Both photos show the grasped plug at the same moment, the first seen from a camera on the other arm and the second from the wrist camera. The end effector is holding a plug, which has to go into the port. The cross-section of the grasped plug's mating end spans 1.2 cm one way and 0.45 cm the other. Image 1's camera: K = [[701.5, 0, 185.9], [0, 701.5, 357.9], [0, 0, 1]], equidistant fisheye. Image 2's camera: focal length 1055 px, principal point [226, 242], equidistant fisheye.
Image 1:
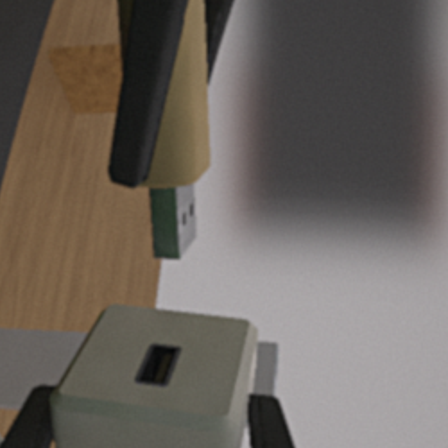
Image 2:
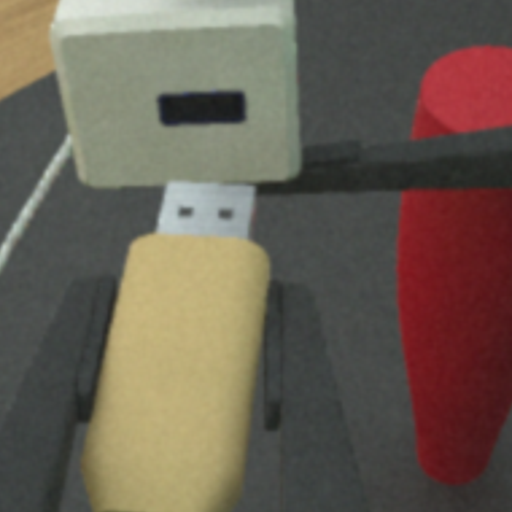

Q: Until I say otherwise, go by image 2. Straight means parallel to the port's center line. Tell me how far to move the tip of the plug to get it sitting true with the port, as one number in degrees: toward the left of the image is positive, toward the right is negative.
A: 4°
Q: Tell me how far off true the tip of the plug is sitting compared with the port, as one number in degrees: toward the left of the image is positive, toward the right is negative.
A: -4°
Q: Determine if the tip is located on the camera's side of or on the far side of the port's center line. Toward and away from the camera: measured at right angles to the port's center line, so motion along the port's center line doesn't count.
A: camera's side
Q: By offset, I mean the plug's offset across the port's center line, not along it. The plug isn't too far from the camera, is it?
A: No, it isn't.
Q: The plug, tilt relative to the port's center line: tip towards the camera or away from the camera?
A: towards
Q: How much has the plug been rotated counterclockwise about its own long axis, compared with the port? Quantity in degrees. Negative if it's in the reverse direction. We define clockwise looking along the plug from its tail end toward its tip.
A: -2
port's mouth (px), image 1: [158, 364]
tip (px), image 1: [175, 248]
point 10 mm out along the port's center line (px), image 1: [159, 317]
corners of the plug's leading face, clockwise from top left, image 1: [171, 237], [197, 237], [181, 260], [152, 259]
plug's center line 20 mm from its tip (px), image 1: [169, 125]
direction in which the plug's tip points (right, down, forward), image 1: [0.05, 0.89, 0.45]
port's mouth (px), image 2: [202, 108]
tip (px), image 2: [212, 193]
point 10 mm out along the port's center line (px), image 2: [198, 147]
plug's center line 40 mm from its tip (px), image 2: [166, 448]
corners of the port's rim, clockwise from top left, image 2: [161, 97], [240, 94], [242, 118], [165, 122]
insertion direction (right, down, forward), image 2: [0.03, -0.68, 0.73]
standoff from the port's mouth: 25.0 mm
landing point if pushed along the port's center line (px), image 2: [219, 89]
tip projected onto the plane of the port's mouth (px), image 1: [173, 375]
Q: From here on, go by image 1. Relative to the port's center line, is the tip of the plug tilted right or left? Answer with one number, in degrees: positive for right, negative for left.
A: 4
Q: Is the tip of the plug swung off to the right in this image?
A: Yes.
